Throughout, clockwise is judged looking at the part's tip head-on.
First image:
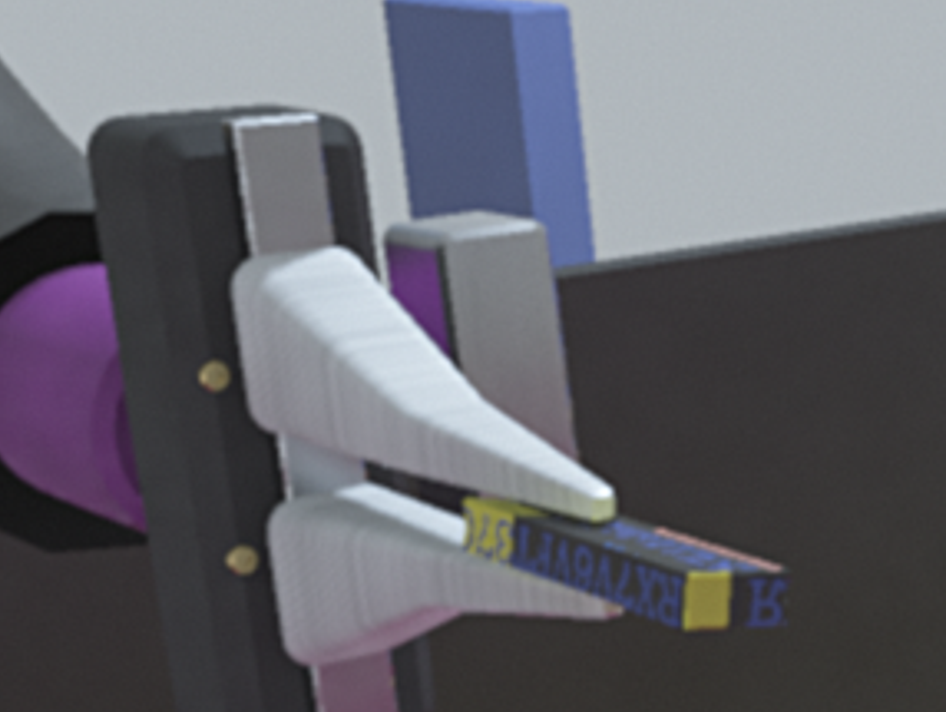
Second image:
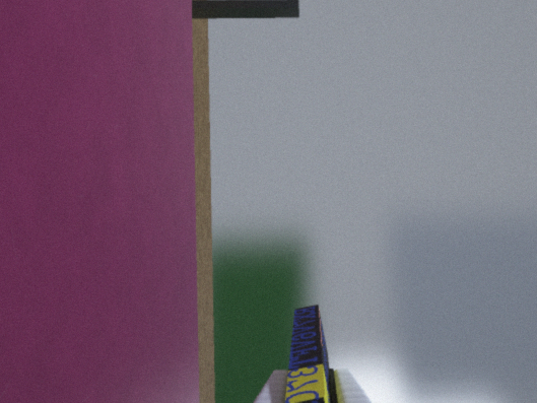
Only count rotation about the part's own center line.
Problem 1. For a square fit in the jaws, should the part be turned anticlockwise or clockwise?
anticlockwise
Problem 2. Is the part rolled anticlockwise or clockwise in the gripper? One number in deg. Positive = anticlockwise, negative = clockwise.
-10
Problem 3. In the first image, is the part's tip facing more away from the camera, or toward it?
toward
